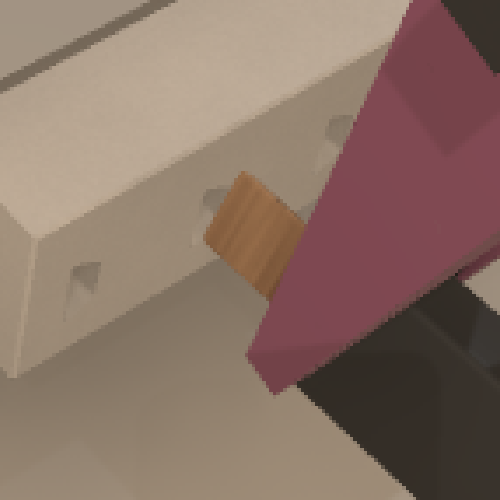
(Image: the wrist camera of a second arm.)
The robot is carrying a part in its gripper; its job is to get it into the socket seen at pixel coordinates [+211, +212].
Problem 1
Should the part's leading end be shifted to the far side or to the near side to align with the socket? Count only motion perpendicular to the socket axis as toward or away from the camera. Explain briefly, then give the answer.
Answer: Tip at [231, 202], socket at [211, 212]
Gap along the axis ≈ 8.3 mm
Pushed straight in, it lands at [188, 160]
Its miss has a component of 52.6 px to the near side
Scale that way ≈ 3.31 px/mm
Offset = 52.6 / 3.31 = 15.9 mm
Answer: far side
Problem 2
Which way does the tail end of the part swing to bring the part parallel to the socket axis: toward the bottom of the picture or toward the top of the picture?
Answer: down
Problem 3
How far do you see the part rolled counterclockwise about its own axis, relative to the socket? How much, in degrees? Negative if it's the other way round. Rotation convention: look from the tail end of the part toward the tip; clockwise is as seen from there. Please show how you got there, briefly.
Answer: Across its tip, its midline runs from [213, 234] to [250, 169]
Matched to the socket, that would run from [224, 229] to [239, 174]
So it's rolled about 24° clockwise
Answer: -24
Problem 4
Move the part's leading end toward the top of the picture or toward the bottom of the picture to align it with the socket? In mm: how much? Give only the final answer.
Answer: down, 2.5 mm
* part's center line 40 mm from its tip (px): [468, 416]
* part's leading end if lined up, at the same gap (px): [253, 252]
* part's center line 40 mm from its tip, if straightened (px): [459, 421]
